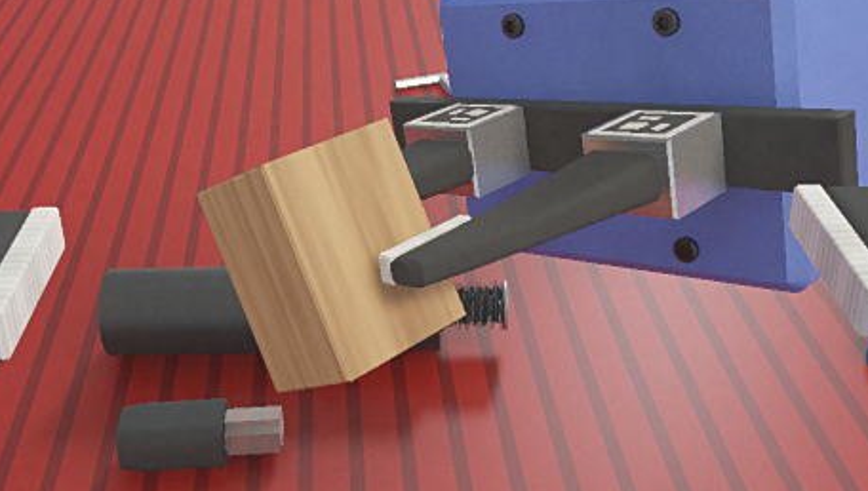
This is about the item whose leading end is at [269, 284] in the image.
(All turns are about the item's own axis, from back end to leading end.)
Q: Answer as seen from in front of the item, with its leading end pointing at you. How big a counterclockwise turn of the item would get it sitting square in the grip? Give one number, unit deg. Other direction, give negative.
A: -18.3
